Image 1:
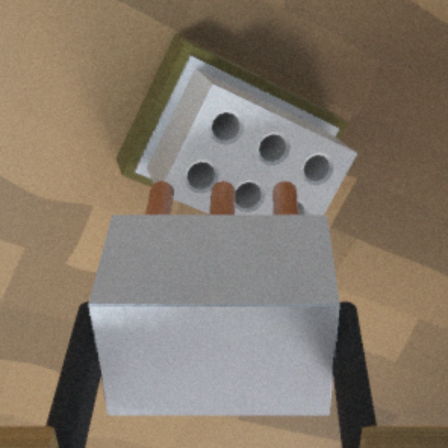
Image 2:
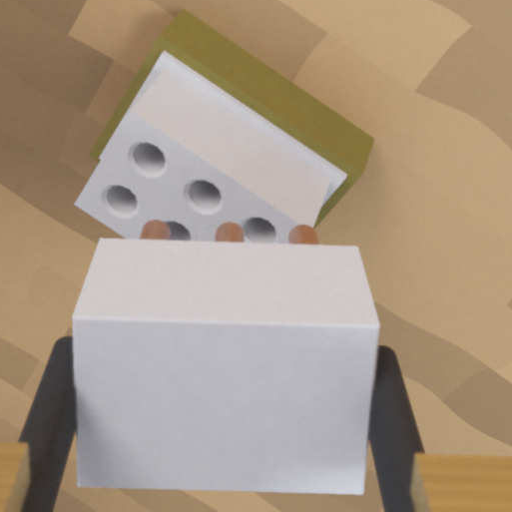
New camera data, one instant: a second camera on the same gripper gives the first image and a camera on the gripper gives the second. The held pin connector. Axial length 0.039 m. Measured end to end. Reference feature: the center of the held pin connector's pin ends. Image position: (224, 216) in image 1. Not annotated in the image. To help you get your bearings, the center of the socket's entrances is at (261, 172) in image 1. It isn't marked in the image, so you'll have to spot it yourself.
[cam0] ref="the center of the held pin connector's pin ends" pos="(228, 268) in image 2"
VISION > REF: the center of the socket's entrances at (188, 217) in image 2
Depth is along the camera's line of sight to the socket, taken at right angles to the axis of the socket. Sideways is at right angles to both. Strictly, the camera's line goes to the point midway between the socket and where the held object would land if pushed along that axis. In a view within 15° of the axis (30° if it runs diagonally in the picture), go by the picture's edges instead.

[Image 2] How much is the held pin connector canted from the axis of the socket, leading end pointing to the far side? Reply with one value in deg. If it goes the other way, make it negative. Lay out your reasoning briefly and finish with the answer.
Leading end at (228, 268)
30 mm back along its center line: (225, 368)
If it were straight, that would be at (164, 401)
The difference has a component of 45.9 px to the near side
At about 4.89 px/mm, that's 45.9 / 4.89 = 9.4 mm
Its tail end leans asin(9.4 / 30) = 18° that way, so its leading end points to the far side
Answer: 18
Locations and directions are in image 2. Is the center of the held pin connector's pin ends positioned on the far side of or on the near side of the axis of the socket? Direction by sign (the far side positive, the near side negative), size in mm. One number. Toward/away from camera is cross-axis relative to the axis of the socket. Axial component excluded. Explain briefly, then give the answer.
Image 2: leading end at (228, 268), socket at (188, 217)
Image 1: leading end at (224, 216), socket at (261, 172)
Let g be the gap along the axis, d the offset away from image 2's camera, and s the offset to the right in image 2
s ≈ 10.3 mm
In image 2 it looks 3.9 mm out along the axis: 0.66 g + 0.75 d - 0.04 s = 3.9
In image 1 it looks 1.4 mm out along the axis: 0.43 g - 0.45 d - 0.79 s = 1.4
Solving: g = 14.7 mm, d = -7.2 mm
Answer: -7.2
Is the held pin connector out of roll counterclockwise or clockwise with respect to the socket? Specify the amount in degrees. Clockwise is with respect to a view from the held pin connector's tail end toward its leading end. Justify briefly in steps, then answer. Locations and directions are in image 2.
Across its leading end, its midline runs from (145, 265) to (310, 270)
Matched to the socket, that would run from (157, 228) to (297, 307)
So it's rolled about 30° counterclockwise
Answer: 30 deg counterclockwise
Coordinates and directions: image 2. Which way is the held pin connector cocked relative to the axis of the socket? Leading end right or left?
Left
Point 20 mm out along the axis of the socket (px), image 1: (290, 205)
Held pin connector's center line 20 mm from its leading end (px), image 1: (220, 282)
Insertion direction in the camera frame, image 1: [-0.27, -0.35, 0.90]
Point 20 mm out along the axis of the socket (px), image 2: (148, 286)
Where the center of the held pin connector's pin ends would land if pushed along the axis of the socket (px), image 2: (252, 217)
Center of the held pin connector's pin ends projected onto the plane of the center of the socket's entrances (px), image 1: (207, 190)
